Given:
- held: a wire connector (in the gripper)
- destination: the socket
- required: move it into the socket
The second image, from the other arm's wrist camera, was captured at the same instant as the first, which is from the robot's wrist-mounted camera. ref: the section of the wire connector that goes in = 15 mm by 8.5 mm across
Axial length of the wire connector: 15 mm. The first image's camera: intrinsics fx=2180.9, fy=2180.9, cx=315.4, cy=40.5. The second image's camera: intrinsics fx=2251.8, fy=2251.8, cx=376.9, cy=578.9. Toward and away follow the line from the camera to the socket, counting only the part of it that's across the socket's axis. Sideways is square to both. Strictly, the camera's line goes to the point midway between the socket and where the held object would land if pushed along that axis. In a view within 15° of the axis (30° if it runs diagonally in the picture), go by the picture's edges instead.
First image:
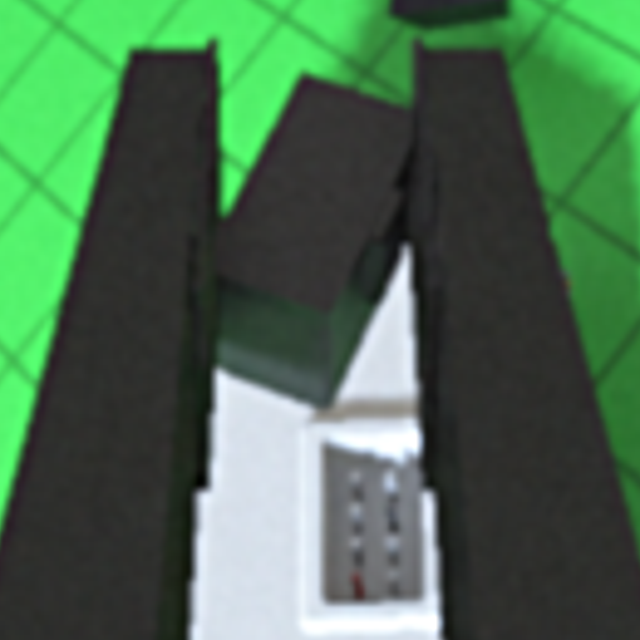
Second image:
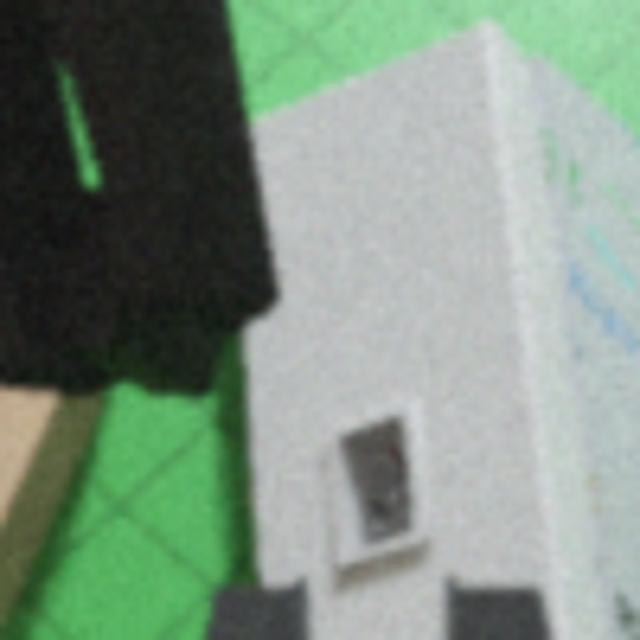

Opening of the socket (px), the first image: [372, 517]
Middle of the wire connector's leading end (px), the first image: [315, 306]
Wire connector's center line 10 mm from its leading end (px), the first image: [315, 230]
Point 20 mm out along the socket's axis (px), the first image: [353, 408]
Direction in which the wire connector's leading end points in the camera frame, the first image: [0.00, 0.60, 0.80]
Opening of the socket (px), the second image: [375, 482]
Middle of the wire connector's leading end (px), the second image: [199, 329]
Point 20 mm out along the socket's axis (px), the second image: [281, 411]
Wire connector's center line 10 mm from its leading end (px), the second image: [134, 288]
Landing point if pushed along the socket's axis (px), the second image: [384, 472]
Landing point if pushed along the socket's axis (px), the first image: [356, 528]
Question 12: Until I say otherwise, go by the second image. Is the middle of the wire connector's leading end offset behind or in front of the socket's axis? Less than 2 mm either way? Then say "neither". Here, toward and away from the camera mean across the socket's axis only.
neither
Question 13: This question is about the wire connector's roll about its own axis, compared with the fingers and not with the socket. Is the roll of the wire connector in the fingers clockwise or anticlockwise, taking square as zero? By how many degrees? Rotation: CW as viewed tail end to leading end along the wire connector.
23° clockwise
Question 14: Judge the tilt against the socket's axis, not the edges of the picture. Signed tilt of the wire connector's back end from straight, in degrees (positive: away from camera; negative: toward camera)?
+3°
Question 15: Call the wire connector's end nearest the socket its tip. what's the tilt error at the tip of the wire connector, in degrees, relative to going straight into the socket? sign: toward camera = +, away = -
+3°
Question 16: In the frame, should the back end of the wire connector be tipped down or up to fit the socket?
up
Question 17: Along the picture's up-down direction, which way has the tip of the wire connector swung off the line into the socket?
Upward
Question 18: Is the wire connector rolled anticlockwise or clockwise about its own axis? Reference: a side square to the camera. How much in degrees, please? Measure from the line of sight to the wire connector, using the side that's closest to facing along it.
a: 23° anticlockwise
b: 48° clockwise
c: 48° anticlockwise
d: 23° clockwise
a
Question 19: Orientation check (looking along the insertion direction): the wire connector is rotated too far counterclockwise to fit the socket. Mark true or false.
False
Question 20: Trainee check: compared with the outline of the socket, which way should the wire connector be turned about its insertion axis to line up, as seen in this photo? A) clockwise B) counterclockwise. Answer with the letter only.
B
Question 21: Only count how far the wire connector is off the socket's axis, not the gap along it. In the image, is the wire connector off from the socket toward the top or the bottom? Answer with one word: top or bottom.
top
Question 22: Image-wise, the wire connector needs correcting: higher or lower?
Lower
